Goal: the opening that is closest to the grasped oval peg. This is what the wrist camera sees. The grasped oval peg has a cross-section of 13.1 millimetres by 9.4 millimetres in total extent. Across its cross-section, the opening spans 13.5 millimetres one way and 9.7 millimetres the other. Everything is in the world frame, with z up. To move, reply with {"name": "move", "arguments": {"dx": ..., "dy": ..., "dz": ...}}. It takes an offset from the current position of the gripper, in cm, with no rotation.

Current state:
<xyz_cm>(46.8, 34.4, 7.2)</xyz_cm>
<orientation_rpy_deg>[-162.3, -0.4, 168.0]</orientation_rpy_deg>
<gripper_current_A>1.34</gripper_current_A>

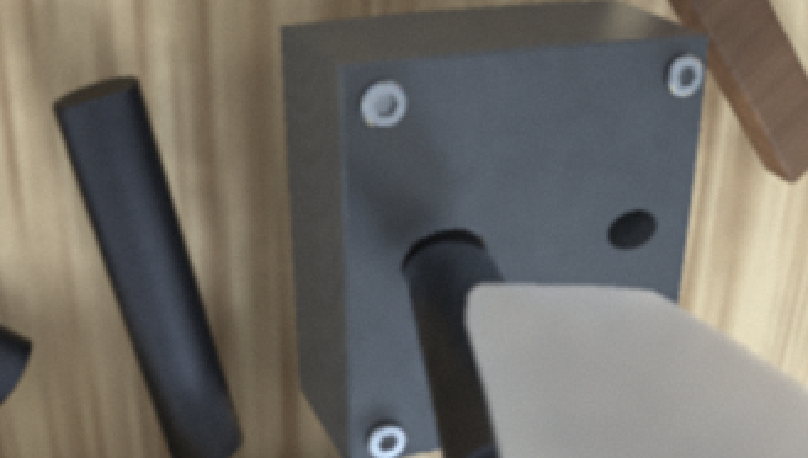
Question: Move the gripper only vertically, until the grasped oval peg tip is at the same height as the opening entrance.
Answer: {"name": "move", "arguments": {"dx": 0.0, "dy": 0.0, "dz": -0.4}}
